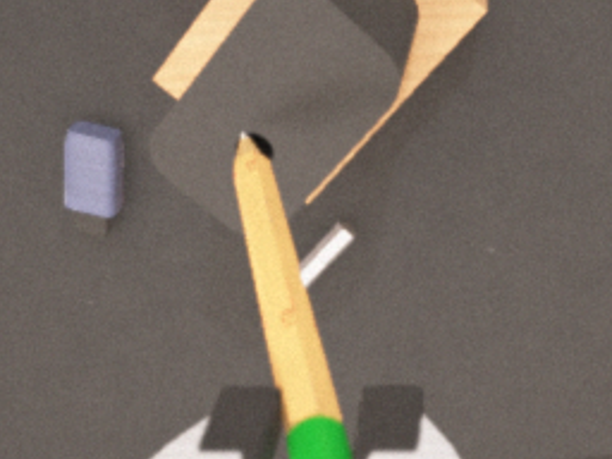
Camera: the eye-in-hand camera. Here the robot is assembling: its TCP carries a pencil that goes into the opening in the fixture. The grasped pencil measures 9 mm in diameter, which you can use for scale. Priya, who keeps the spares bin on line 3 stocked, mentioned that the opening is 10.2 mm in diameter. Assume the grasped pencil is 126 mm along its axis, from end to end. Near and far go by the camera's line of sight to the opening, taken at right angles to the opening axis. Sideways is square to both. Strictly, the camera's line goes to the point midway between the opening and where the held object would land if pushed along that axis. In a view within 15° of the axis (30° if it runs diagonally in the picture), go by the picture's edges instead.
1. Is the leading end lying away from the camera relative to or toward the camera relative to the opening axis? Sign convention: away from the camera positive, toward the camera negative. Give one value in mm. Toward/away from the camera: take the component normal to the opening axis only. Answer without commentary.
-5.0
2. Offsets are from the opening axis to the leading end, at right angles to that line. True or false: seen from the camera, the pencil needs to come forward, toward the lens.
False
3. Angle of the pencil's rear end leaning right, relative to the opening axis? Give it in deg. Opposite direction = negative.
17
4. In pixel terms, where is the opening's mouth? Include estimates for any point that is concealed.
[254, 151]
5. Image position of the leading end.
[243, 134]
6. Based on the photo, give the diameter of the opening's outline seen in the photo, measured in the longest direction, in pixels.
40
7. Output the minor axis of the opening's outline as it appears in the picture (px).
35
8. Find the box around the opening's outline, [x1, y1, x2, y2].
[235, 133, 273, 169]
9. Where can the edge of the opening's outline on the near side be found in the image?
[263, 136]
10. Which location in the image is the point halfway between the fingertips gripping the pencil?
[323, 403]
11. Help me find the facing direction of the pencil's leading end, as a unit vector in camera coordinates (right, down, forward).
[-0.26, -0.58, 0.77]
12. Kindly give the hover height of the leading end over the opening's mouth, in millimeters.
5.3
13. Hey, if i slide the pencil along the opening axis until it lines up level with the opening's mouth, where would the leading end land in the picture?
[248, 126]
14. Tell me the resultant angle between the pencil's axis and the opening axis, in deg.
19
